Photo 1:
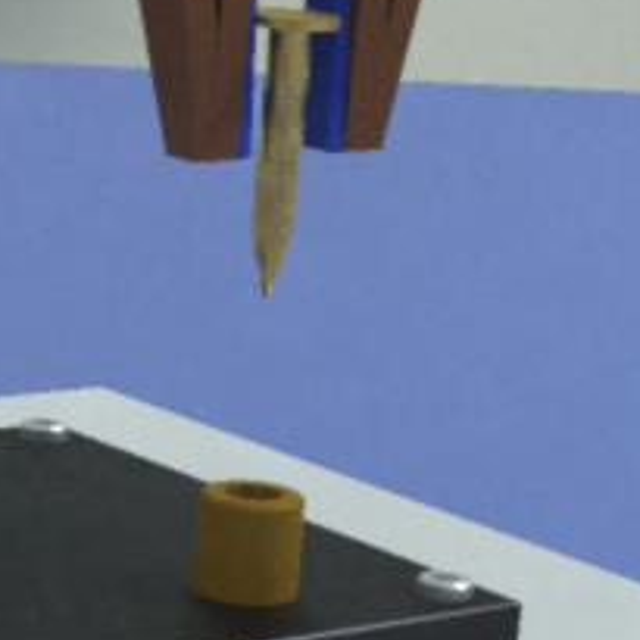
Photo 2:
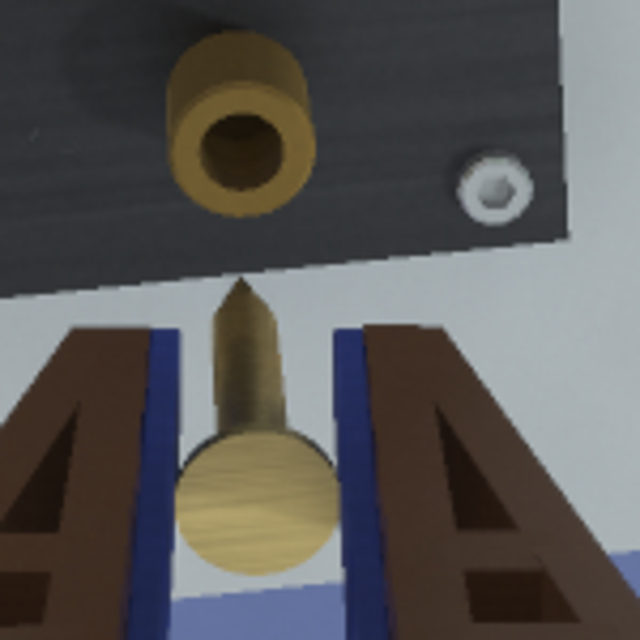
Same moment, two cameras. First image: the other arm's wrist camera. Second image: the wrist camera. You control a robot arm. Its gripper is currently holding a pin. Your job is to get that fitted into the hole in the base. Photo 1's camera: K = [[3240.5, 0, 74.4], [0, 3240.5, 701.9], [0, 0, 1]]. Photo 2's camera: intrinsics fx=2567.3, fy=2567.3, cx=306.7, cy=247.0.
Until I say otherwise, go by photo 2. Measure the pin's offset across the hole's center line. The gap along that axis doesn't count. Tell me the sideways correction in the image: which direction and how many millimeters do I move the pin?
Right, 0.8 mm
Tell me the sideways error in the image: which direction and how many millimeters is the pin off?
Left, 0.8 mm
